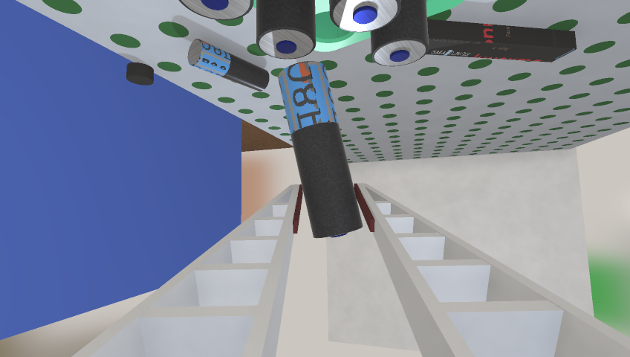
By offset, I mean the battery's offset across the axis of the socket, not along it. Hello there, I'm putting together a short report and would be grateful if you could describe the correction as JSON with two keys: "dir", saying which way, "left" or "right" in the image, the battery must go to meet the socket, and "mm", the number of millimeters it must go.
{"dir": "right", "mm": 12.9}
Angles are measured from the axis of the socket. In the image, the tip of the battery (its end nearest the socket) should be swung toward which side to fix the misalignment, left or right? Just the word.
right
